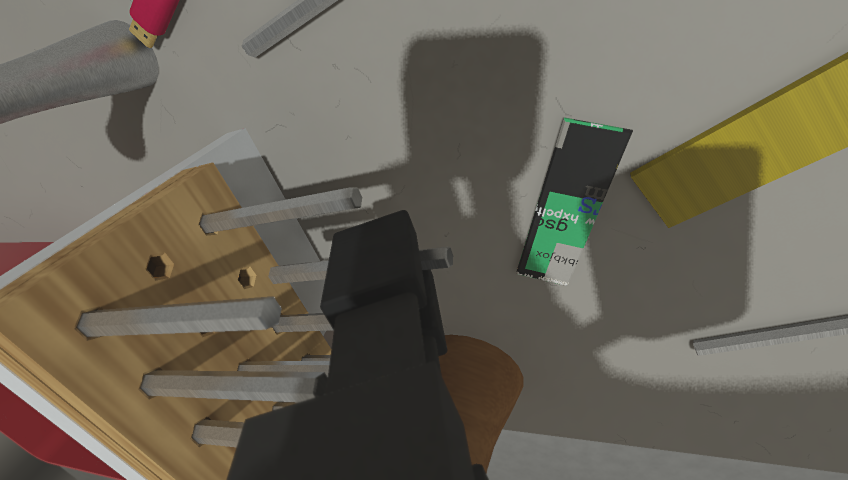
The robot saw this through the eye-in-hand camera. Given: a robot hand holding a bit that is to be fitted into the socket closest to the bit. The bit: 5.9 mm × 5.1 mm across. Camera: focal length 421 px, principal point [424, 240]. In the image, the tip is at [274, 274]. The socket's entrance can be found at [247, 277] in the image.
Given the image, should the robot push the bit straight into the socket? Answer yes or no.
Yes. It's lined up and straight, so slide it straight in.
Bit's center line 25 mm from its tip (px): [343, 267]
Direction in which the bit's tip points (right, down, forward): [-0.91, 0.11, 0.39]
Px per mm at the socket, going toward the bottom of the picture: 3.2
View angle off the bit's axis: 47°
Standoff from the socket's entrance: 11.0 mm
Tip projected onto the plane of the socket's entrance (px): [247, 277]
